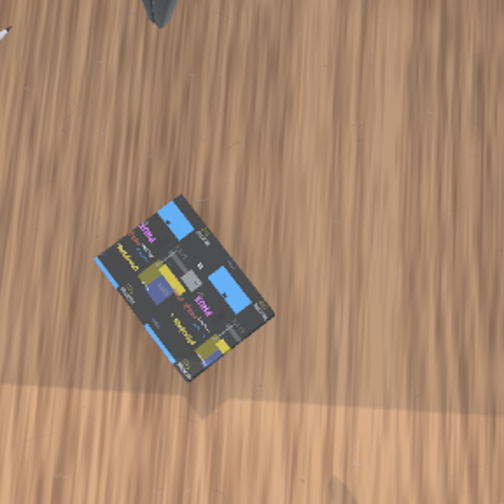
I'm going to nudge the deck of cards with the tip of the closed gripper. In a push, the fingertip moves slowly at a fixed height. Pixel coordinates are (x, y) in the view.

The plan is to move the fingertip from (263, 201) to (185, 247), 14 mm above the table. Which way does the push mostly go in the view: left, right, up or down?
left

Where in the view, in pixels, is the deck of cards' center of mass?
(185, 288)

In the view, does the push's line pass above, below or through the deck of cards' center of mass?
Above it

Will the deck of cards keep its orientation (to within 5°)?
No
